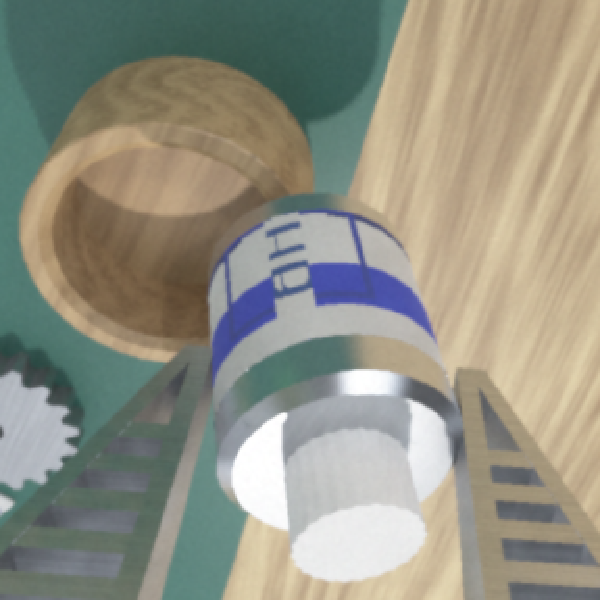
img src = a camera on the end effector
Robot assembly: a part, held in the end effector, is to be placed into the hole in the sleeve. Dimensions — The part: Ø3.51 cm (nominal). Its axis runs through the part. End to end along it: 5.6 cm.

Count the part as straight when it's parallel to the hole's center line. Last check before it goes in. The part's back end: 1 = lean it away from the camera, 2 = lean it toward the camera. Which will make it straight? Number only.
2

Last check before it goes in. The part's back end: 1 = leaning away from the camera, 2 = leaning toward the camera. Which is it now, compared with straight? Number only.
1

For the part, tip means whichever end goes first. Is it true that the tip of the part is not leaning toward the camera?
No

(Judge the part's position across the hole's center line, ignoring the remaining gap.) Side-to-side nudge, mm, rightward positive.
-24.3 mm

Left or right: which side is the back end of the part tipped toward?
Right

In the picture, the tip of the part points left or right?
left

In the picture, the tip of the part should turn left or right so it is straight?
right
